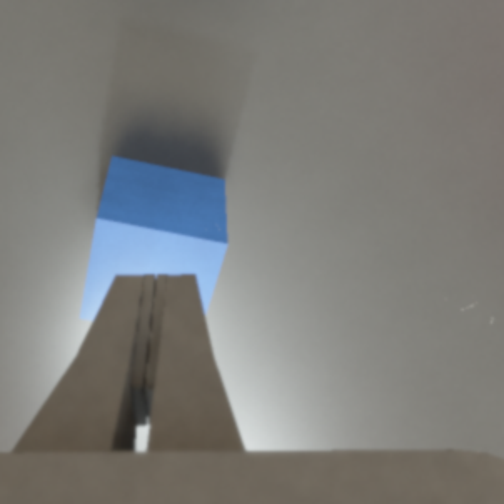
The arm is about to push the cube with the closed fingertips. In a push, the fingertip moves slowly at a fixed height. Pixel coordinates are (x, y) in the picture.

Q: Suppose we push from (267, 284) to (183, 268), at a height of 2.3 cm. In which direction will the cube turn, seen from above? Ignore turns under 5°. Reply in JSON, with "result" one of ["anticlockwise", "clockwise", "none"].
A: {"result": "clockwise"}
